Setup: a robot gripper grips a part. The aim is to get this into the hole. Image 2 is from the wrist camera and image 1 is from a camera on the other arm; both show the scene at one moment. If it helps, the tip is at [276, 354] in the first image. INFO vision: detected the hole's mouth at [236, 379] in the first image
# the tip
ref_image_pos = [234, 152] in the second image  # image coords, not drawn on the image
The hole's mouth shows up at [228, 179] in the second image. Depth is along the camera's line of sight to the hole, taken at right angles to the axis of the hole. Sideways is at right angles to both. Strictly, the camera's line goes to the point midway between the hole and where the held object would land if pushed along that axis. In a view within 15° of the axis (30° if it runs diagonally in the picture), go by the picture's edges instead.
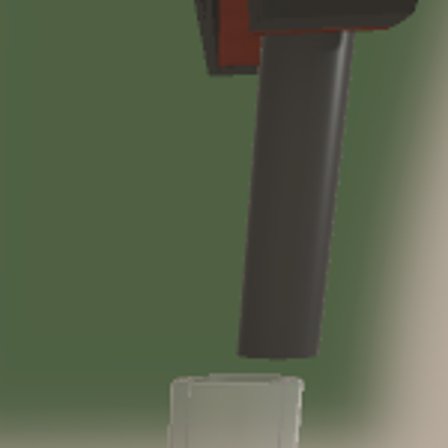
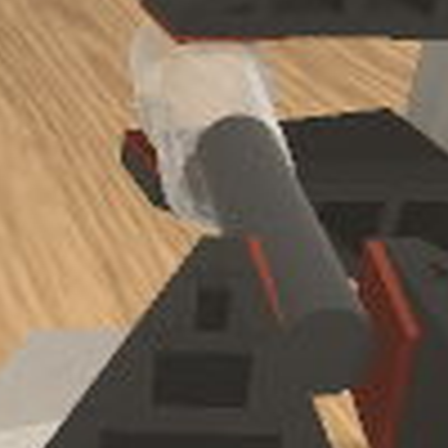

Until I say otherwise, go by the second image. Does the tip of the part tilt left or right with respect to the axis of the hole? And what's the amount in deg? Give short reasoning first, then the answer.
Tip at [234, 152]
30 mm back along its center line: [291, 280]
If it were straight, that would be at [273, 280]
The difference has a component of 17.7 px right
At about 10.23 px/mm, that's 17.7 / 10.23 = 1.7 mm
Its rear end leans asin(1.7 / 30) = 3° that way, so its tip points left
So: 3 degrees left
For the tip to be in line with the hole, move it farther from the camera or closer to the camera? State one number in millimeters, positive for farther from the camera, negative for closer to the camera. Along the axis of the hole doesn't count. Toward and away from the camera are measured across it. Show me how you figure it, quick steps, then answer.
The second image: tip at [234, 152], hole at [228, 179]
The first image: tip at [276, 354], hole at [236, 379]
Let g be the gap along the axis, d the offset away from the second image's camera, and s the offset to the right in the second image
s ≈ 1.6 mm
In the second image it looks -2.9 mm out along the axis: 0.46 g + 0.89 d - 0.01 s = -2.9
In the first image it looks 2.9 mm out along the axis: 1.0 g - 0.04 d - 0.06 s = 2.9
Solving: g = 2.8 mm, d = -4.7 mm
So: +4.7
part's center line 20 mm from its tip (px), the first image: [293, 178]
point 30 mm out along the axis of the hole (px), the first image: [252, 112]
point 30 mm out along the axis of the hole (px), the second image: [264, 307]
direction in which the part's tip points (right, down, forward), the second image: [-0.02, -0.54, 0.84]
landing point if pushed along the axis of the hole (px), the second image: [231, 142]
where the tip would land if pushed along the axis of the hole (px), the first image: [275, 377]
